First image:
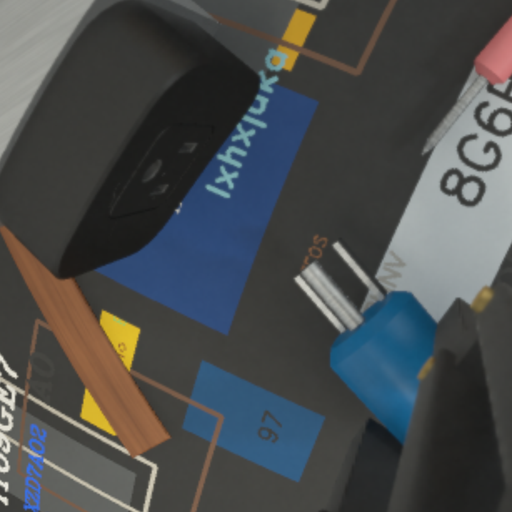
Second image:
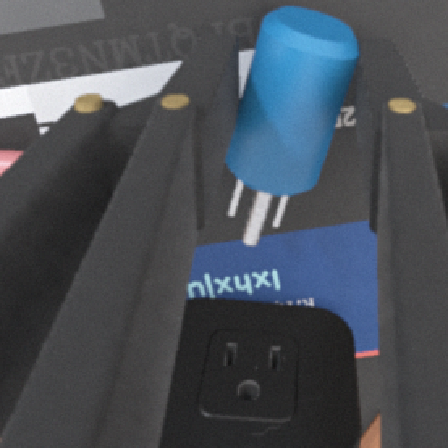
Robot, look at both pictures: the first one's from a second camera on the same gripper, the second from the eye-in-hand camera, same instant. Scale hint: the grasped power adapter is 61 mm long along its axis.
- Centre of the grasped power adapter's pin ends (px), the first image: (312, 260)
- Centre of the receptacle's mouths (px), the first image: (163, 169)
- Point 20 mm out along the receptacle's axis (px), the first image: (224, 223)
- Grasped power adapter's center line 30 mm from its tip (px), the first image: (394, 354)
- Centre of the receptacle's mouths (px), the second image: (250, 371)
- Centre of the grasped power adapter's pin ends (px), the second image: (252, 226)
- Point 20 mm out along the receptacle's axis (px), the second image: (257, 313)
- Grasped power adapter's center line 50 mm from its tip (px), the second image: (303, 62)
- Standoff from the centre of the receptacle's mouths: 40.7 mm
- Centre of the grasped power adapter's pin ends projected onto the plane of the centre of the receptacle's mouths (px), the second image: (238, 345)
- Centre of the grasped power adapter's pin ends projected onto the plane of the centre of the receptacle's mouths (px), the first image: (189, 154)
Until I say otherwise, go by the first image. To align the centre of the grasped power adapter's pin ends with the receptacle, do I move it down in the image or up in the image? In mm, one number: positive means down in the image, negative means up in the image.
6.8
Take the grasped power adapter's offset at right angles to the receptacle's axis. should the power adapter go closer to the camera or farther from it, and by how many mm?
closer to the camera, 6.7 mm
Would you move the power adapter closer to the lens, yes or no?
Yes
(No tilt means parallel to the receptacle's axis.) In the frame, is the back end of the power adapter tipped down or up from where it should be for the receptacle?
down
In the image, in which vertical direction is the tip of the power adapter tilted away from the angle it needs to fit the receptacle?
Up
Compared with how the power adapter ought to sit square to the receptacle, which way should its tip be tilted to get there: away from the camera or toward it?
Away from the camera
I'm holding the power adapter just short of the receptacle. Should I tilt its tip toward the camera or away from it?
Away from the camera.
